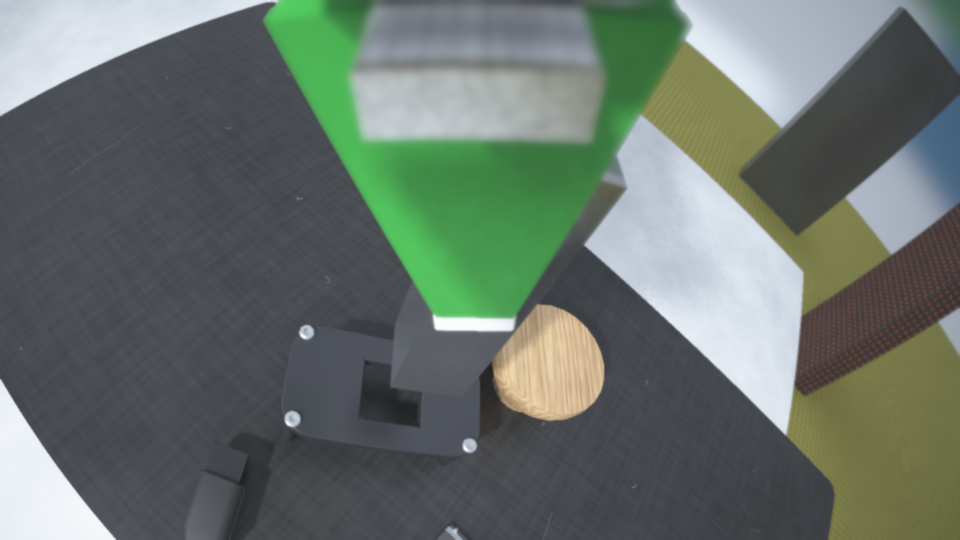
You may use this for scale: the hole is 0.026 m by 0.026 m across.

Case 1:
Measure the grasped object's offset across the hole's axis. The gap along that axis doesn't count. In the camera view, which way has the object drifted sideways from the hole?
To the right
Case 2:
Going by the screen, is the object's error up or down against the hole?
The error is down on the screen.
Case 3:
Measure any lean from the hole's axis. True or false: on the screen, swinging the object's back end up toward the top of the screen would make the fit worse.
True
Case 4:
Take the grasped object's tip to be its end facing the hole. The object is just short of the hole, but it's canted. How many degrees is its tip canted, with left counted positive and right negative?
-4°
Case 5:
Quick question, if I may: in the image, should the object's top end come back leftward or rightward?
It should come back 4° rightward.
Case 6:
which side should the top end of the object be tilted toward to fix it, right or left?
right
